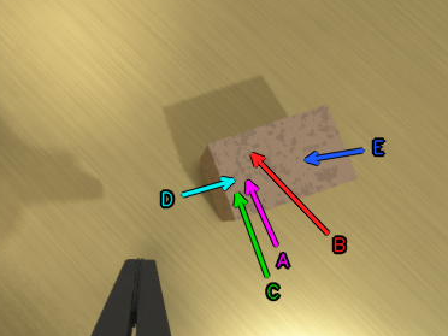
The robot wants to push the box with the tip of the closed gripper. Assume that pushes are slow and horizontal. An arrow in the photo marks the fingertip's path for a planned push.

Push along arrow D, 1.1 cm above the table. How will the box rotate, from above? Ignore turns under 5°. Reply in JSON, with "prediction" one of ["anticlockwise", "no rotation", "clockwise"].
{"prediction": "no rotation"}
